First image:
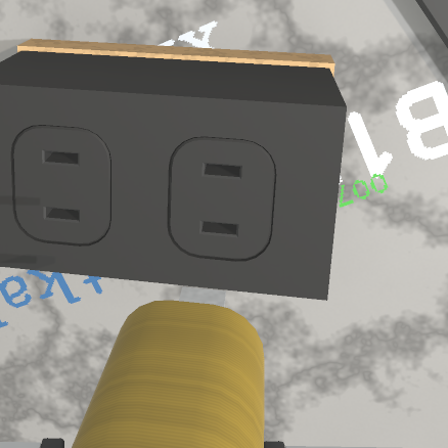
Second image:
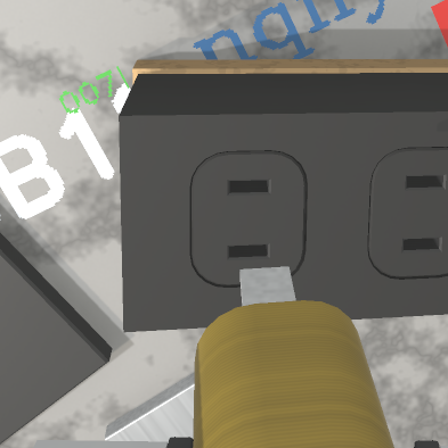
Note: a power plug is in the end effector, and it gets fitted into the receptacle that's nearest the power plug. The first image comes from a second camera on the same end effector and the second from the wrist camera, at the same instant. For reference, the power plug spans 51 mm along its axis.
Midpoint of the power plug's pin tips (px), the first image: [202, 332]
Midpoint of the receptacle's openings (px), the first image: [220, 200]
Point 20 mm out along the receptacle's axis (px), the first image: [212, 250]
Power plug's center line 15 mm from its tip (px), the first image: [190, 399]
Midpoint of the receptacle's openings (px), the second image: [249, 220]
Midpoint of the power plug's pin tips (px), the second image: [264, 313]
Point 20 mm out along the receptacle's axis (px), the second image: [255, 274]
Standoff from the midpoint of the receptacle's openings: 37.2 mm
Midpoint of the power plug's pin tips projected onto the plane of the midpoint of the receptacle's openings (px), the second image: [249, 200]
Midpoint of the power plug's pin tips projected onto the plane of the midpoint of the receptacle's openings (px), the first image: [219, 217]
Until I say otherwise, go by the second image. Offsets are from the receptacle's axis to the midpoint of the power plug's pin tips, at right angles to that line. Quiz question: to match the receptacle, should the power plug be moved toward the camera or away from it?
Away from it
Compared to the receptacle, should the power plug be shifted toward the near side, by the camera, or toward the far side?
Toward the far side, 3.7 mm.
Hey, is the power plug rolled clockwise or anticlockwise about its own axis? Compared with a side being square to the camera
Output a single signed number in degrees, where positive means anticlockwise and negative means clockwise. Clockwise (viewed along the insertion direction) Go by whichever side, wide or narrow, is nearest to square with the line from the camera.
-7
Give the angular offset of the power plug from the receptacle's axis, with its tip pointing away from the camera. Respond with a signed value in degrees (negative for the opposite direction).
-5
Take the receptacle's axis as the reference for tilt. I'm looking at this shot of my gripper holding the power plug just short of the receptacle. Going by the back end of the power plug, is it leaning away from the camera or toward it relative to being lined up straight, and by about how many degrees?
Away from the camera, 5°
